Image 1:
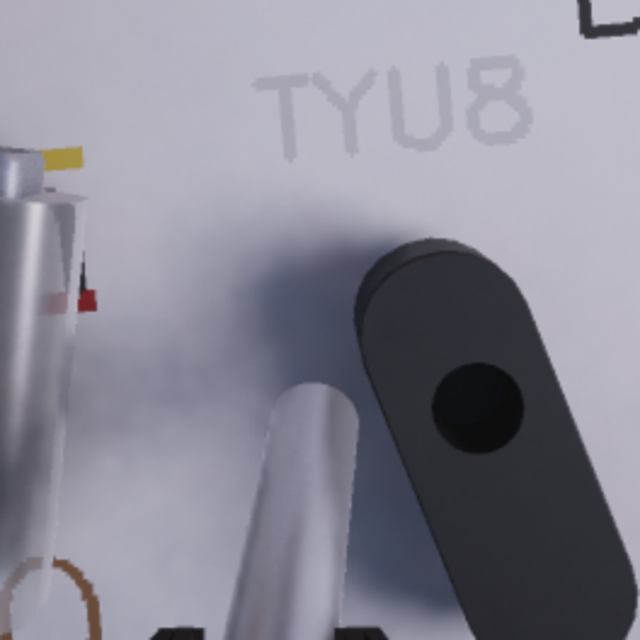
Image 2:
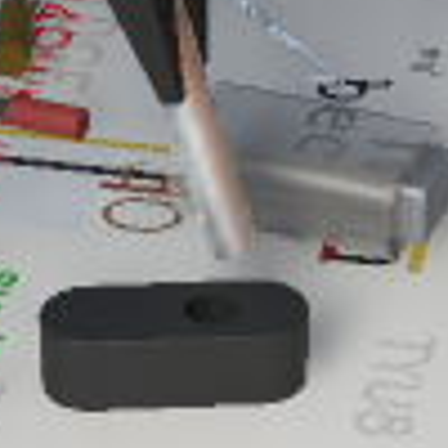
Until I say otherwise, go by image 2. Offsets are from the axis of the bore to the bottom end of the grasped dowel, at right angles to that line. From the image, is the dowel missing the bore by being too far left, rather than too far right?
No

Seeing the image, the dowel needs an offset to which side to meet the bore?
The left

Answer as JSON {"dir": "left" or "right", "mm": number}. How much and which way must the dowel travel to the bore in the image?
{"dir": "left", "mm": 6}

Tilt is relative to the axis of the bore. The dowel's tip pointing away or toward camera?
toward

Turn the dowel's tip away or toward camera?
away

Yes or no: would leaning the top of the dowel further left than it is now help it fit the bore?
no

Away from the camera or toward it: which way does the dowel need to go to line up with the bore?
toward

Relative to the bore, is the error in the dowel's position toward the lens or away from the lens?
Away from the lens
